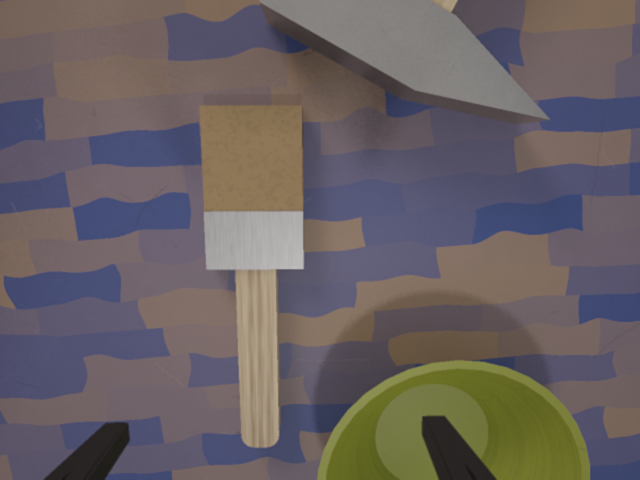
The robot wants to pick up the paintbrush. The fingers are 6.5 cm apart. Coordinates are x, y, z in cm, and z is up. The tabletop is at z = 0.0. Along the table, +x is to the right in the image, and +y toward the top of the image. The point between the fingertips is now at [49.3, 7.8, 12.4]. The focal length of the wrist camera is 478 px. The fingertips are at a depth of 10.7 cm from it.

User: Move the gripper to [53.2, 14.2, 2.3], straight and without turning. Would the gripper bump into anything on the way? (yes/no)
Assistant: no

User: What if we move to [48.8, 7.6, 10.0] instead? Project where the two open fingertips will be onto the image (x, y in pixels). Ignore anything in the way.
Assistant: [145, 387] and [384, 382]
